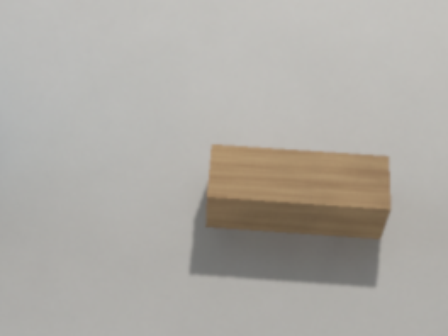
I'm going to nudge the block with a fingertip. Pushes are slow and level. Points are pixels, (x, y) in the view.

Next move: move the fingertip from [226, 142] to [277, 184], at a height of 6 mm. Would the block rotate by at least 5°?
Yes
